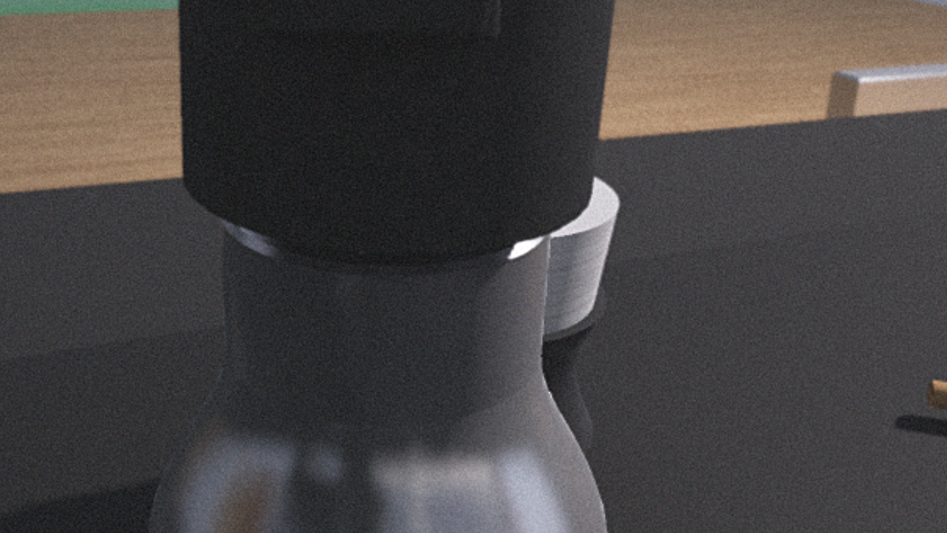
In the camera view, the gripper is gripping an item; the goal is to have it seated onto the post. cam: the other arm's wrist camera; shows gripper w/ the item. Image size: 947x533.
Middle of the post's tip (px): [387, 201]
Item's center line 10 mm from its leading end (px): [392, 81]
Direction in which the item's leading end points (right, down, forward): [-0.05, 0.94, 0.33]
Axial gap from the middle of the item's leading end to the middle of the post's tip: 0.61 cm
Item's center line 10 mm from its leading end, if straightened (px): [390, 81]
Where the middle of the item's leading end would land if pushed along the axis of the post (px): [387, 228]
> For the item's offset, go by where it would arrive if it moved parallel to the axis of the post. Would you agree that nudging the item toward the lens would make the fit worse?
Yes
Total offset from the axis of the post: 0.83 cm
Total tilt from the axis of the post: 1.3°
